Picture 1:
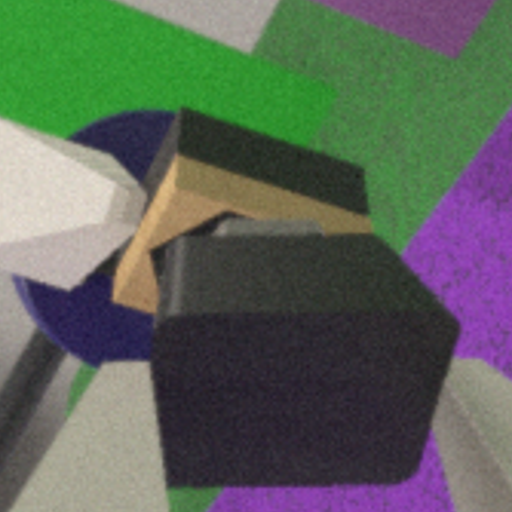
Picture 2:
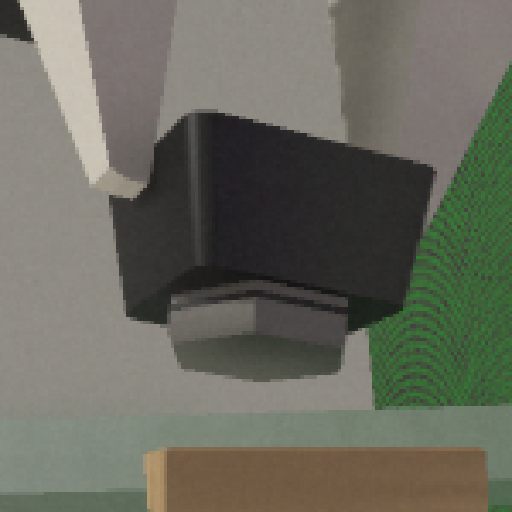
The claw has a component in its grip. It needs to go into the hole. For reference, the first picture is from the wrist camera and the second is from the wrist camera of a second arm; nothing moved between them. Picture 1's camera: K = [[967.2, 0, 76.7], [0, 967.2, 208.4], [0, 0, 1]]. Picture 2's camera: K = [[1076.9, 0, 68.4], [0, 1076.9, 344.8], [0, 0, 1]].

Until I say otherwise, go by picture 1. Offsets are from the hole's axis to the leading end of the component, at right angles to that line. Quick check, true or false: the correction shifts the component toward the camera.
False
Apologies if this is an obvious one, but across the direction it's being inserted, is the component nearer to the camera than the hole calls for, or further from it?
nearer
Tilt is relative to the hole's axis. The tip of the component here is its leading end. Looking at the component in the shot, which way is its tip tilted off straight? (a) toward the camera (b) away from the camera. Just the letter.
b
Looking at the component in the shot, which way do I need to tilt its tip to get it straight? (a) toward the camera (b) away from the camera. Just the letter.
a
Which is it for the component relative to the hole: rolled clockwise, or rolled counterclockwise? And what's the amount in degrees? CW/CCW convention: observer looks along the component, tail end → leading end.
Counterclockwise, 18°
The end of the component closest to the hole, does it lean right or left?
It leans left.
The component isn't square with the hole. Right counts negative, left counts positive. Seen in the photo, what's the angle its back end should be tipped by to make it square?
8°
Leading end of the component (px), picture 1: [261, 277]
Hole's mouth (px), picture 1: [237, 278]
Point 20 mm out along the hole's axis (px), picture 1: [236, 364]
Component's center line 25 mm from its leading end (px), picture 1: [289, 390]
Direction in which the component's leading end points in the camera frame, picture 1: [-0.01, -0.59, 0.81]
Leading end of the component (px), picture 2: [256, 359]
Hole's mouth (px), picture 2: [296, 449]
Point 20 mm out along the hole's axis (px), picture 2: [293, 300]
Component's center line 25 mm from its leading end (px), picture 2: [263, 203]
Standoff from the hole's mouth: 13.5 mm
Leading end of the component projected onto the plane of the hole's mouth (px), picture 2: [258, 451]
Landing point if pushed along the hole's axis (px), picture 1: [260, 220]
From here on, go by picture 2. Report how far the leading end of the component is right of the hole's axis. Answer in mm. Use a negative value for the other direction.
-5.2
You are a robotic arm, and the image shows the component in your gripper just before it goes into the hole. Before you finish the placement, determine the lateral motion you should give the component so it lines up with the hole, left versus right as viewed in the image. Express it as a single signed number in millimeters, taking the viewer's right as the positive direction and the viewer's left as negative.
+5.2 mm
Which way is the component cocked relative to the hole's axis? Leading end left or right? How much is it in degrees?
Left, 3°
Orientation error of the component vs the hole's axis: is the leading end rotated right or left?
Left
